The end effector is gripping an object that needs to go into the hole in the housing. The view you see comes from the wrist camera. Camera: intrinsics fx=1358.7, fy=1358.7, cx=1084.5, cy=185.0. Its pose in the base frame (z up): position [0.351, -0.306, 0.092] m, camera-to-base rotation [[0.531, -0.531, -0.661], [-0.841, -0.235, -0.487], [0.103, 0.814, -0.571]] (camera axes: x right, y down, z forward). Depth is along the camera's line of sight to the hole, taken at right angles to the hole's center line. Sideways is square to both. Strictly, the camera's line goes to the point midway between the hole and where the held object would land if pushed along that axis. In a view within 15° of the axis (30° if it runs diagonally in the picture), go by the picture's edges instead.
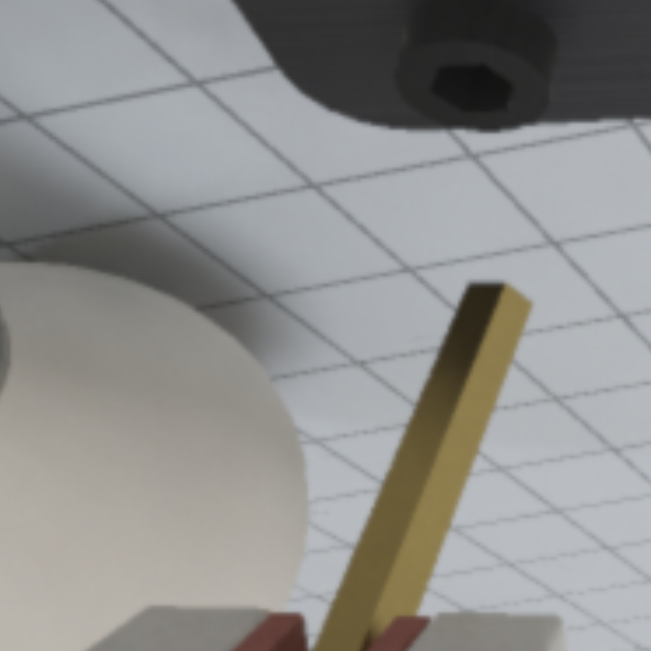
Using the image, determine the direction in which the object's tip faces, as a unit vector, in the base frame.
[-0.08, -0.18, -0.98]
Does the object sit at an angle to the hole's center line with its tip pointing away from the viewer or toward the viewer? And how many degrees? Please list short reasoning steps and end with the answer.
If it were straight, the object would be seen about 60° from end-on
It's seen about 54° from end-on
Its back end leans 60 - 54 = 6° toward the viewer, so its tip points away from the viewer
So: Away, 6 degrees
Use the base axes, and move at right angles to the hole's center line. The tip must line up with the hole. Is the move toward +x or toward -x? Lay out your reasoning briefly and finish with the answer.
Move to the right ≈ -4.4 mm, along [0.13, -0.99, 0.00]
Move away from the viewer ≈ -11.6 mm, along [-0.99, -0.13, 0.00]
x: -4.4 × 0.13 + -11.6 × -0.99 = 10.9 mm
So: +x
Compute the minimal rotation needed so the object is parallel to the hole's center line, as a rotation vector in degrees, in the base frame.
[10, -5, 0]
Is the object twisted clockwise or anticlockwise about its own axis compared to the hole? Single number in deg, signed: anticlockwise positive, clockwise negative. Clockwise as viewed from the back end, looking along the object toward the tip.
0
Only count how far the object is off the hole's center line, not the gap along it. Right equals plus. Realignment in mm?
-4.4 mm
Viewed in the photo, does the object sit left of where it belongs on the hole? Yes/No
No
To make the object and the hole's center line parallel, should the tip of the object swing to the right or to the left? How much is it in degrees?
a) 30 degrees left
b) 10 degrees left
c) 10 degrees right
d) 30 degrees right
b
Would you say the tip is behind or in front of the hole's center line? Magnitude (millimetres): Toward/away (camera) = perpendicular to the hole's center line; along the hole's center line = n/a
Behind, 11.6 mm
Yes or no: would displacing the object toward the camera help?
Yes
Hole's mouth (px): (473, 88)
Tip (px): (497, 299)
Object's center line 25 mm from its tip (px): (380, 593)
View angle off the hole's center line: 52 degrees
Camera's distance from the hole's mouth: 11.3 cm
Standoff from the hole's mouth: 11.2 mm
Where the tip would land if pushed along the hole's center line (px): (517, 183)
